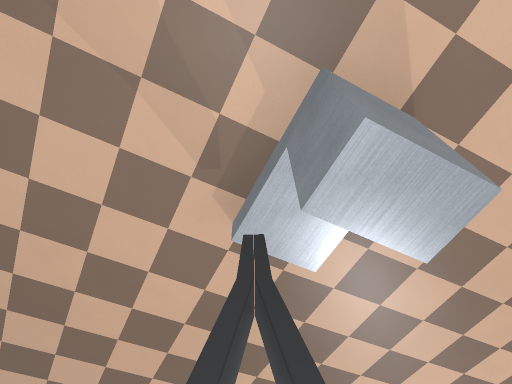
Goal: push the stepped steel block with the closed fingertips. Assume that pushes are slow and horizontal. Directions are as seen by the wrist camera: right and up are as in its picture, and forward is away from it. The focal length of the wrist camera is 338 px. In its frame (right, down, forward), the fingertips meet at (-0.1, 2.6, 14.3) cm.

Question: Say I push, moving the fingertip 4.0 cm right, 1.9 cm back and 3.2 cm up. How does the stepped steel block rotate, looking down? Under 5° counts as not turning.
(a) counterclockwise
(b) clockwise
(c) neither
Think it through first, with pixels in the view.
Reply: The push goes from (253, 253) to (362, 177).
In the view, it goes mostly right.
The center of mass is at (344, 174). Projected to the push's height, it's at (349, 183).
The push's line passes through the center of mass.
Pushing right, through the center of mass, slides it with almost no turn.
Answer: c

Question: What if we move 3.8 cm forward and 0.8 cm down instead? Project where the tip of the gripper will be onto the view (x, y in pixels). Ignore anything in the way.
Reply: (254, 255)

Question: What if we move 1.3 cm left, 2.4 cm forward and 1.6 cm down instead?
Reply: (227, 276)
